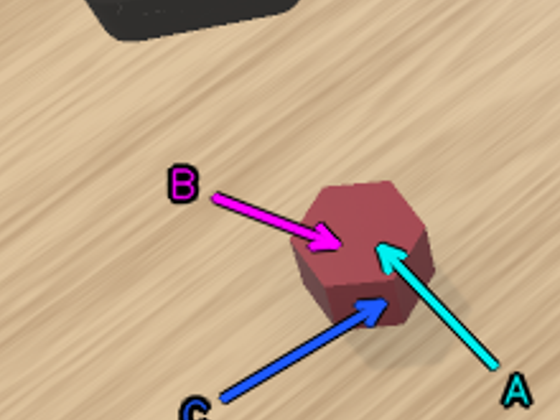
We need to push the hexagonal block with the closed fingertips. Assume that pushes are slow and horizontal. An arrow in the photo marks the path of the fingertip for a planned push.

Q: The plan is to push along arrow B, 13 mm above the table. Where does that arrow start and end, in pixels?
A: From [216, 197] to [335, 244]

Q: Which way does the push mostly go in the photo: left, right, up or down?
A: right

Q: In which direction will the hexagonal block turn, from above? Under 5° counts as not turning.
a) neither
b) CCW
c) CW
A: a
